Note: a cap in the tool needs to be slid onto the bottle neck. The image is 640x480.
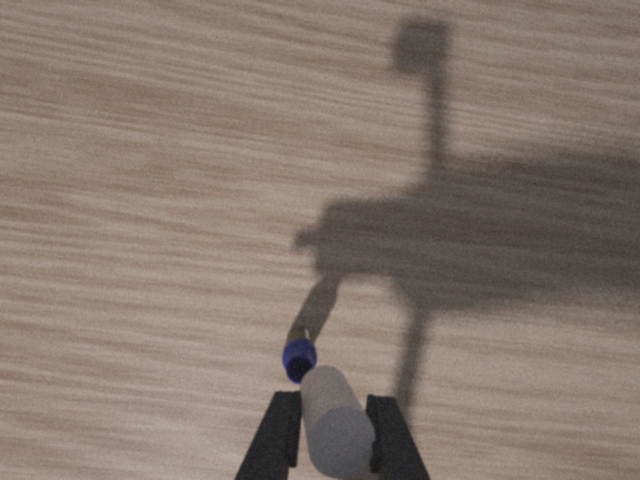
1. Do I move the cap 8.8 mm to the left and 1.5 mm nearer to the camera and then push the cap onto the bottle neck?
No. Swing the cap's tail end 4.5° to the left and 5.2° nearer to the camera, pivoting on its leading end. Then make that move, and slide it straight on.
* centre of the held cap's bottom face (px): (323, 390)
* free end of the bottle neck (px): (299, 369)
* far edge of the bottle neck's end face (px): (301, 384)
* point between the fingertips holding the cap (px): (333, 400)
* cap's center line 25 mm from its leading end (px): (340, 436)
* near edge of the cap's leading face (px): (321, 365)
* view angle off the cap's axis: 28.6°
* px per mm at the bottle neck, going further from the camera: 2.3
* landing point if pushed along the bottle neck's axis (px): (319, 370)
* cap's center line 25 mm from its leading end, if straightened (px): (332, 429)
